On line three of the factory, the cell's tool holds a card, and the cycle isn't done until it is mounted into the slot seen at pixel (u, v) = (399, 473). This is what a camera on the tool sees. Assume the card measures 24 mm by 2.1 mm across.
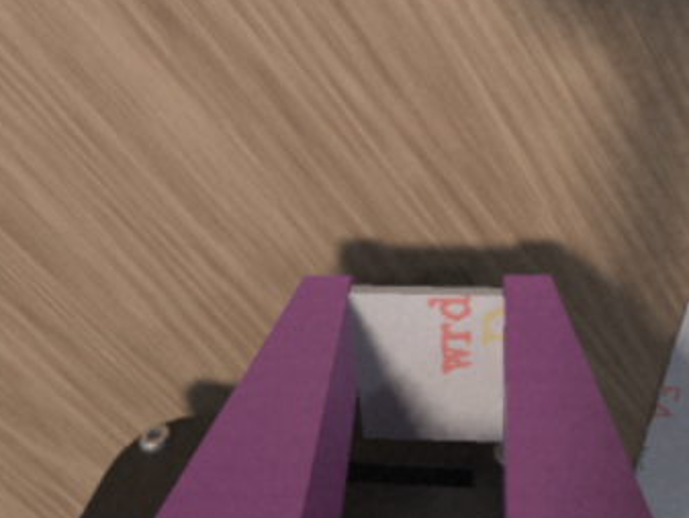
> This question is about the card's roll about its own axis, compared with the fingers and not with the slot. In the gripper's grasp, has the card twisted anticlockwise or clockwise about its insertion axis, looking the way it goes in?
Clockwise
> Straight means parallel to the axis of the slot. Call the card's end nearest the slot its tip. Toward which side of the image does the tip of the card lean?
Right
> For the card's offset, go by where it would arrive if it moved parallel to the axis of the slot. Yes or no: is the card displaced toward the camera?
No
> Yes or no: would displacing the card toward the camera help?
Yes
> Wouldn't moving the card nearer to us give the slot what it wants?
Yes
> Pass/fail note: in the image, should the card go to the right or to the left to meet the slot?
To the left
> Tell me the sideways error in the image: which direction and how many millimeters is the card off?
Right, 6 mm
